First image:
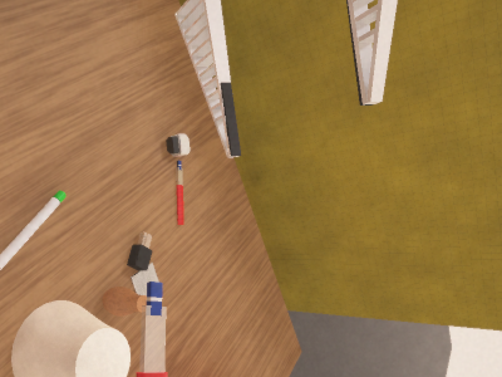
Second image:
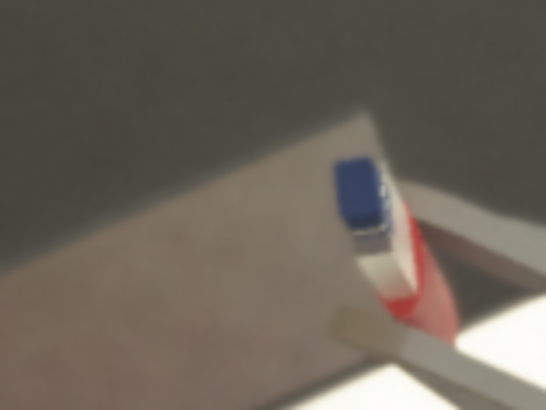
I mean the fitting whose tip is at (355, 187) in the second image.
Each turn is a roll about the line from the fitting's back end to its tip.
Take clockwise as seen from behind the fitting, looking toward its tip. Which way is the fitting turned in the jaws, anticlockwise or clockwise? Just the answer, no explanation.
Clockwise
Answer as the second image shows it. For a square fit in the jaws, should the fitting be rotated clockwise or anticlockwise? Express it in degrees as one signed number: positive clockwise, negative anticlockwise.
28
